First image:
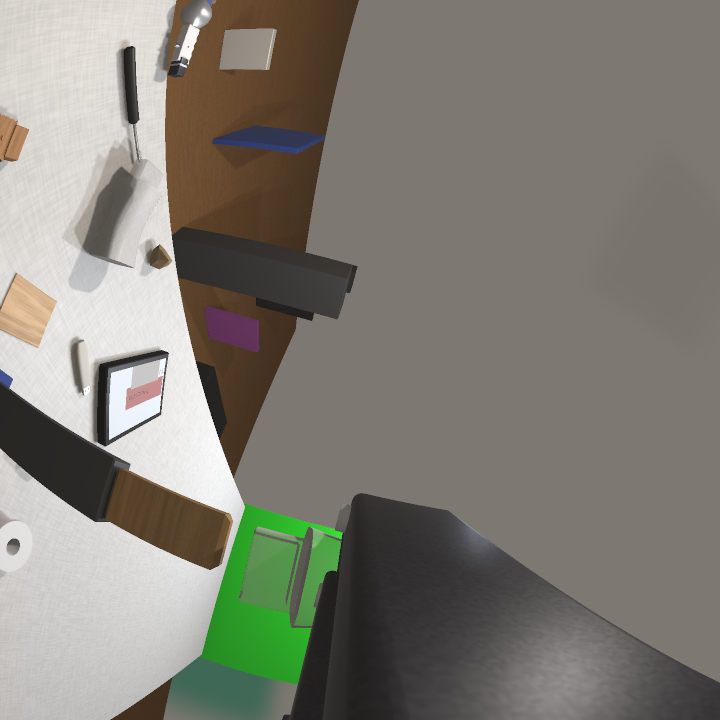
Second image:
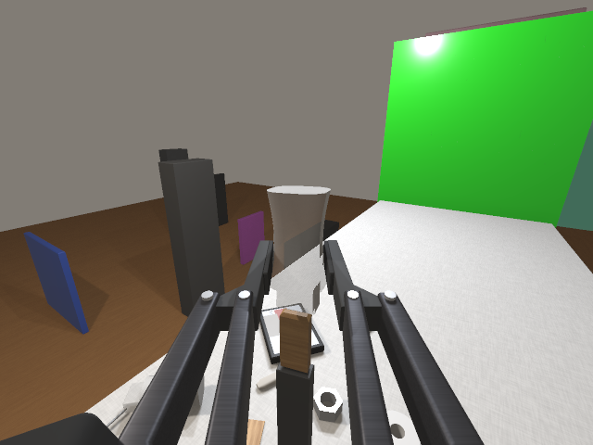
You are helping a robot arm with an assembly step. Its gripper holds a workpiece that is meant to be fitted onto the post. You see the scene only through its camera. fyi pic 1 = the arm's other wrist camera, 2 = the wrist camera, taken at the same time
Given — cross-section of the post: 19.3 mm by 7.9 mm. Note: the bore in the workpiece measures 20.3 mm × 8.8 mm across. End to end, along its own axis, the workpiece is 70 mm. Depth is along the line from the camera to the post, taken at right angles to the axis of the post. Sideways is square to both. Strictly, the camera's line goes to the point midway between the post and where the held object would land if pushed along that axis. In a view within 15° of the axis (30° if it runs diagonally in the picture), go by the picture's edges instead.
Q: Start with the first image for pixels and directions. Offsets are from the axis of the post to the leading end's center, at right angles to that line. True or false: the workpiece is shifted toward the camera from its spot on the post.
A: True
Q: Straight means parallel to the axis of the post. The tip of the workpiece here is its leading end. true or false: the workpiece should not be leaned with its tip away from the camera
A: false
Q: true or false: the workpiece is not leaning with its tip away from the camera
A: true
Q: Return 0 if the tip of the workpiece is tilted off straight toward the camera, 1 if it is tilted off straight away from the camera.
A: 0
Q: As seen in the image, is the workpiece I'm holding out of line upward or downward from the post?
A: downward
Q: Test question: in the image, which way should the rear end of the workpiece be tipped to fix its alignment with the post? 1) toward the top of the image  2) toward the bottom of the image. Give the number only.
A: 2
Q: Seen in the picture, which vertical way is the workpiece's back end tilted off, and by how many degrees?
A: Up, 2.1°
